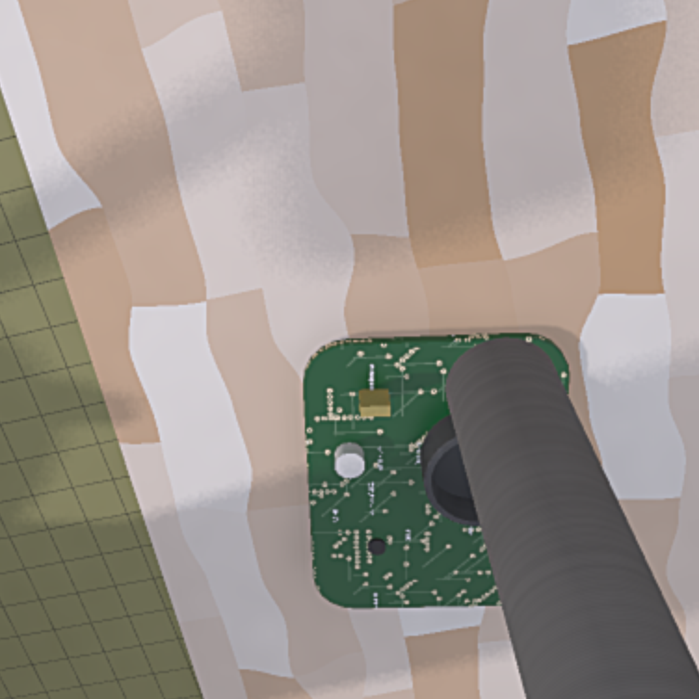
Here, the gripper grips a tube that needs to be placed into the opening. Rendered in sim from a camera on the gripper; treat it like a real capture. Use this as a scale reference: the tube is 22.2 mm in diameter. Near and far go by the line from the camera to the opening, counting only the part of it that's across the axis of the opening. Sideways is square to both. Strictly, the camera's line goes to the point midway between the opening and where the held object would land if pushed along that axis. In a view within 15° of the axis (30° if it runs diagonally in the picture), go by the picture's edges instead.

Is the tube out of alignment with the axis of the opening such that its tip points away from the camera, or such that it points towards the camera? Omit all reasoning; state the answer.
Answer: Towards

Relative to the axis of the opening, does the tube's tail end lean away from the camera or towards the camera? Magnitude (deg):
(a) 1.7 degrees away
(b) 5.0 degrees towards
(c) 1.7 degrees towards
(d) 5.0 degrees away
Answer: d

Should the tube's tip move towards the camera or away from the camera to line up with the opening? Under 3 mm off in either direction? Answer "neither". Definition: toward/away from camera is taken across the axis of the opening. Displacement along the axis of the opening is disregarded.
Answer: Away

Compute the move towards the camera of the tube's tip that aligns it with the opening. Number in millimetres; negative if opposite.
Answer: -40.1

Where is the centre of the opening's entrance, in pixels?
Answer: (482, 480)

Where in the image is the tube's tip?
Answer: (500, 385)

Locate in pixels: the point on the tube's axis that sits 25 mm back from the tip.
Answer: (529, 463)

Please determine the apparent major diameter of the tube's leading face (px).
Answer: 112

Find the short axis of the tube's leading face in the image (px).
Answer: 89

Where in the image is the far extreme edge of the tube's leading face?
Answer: (513, 426)

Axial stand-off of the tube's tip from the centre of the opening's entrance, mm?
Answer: 26.1 mm

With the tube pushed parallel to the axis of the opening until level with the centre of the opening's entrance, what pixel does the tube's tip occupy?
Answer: (479, 329)
